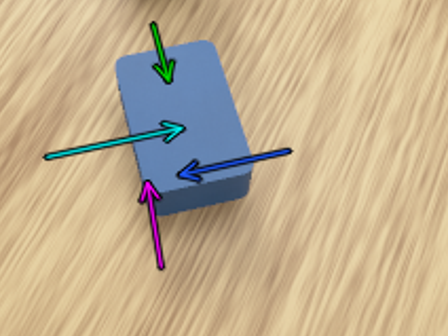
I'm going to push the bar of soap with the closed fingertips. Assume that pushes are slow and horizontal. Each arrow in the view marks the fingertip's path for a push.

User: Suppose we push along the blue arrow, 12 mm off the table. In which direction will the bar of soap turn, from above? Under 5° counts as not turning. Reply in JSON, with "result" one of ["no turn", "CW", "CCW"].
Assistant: {"result": "CW"}
